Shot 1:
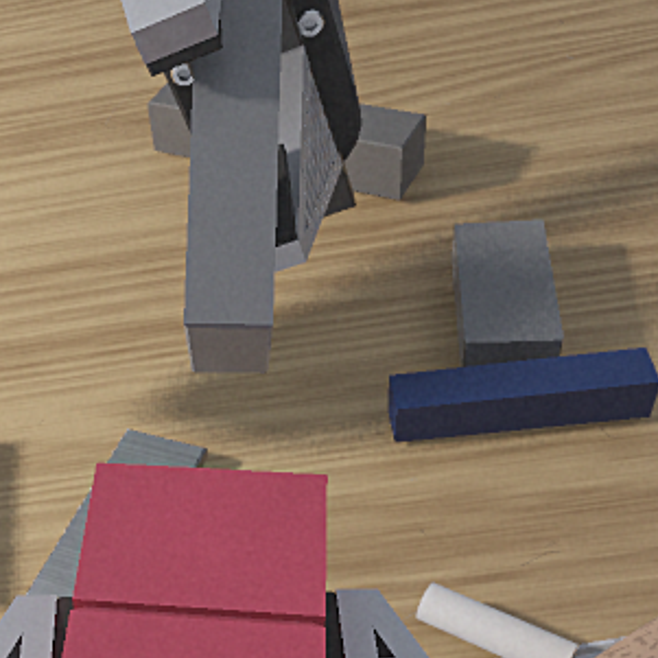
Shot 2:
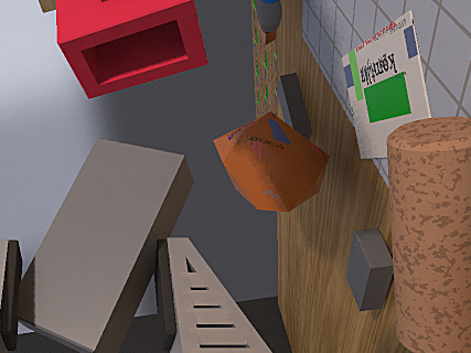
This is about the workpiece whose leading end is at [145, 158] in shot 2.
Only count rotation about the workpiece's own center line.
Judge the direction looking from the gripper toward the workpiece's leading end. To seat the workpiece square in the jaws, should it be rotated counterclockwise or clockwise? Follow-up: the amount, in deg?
Clockwise, 22°
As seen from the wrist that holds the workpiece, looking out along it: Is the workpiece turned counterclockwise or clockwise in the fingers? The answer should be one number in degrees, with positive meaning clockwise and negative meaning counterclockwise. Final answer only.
-22
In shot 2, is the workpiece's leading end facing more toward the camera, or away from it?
Away
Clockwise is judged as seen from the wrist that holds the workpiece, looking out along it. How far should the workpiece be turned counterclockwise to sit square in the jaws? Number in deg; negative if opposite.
-22
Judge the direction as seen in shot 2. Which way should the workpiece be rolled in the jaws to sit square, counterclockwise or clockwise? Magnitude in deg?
Clockwise, 22°
